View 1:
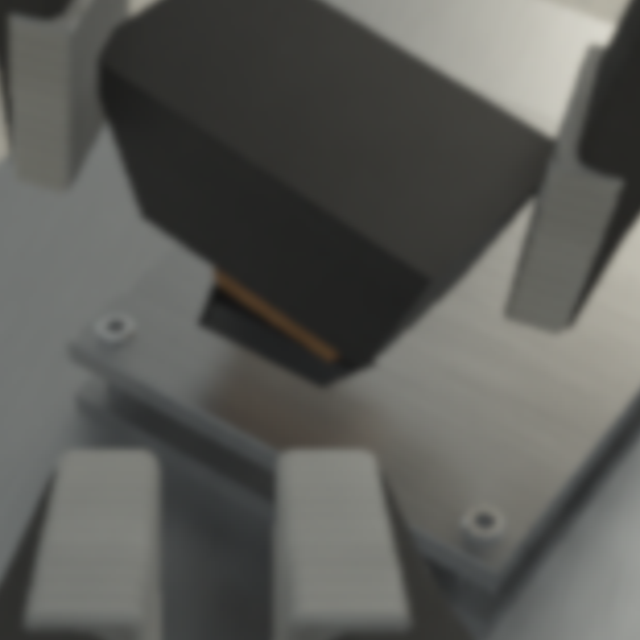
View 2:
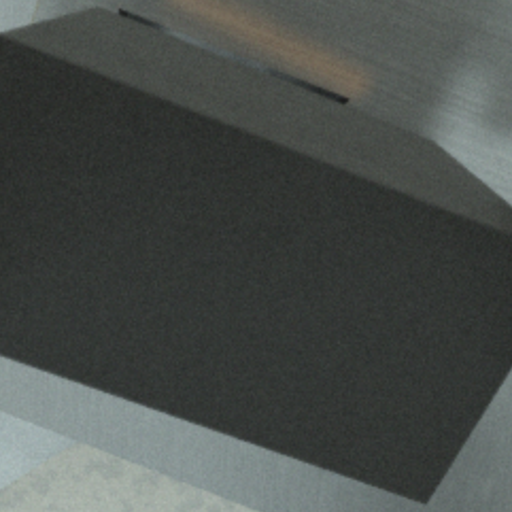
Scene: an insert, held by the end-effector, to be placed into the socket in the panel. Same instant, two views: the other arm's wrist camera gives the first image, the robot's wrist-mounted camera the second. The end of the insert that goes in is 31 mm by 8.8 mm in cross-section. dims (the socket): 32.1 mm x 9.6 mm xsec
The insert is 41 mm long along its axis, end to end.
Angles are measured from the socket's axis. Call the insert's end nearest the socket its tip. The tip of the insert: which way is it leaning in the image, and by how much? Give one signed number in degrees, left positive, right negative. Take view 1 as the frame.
6°
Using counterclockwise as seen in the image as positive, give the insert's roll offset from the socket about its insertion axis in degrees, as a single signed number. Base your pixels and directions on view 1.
-3
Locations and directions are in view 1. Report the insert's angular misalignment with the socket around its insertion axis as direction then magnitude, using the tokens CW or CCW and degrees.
CW 3
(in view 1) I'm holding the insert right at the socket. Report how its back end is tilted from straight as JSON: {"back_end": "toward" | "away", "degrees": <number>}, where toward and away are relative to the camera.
{"back_end": "toward", "degrees": 5}
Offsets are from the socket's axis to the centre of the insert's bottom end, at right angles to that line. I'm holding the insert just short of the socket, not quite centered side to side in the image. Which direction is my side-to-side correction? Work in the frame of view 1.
Leftward.
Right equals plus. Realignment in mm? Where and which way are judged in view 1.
-2 mm
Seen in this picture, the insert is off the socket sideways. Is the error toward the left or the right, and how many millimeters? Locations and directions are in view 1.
Toward the right, 2 mm
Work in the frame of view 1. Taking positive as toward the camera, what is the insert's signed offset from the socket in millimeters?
+1 mm
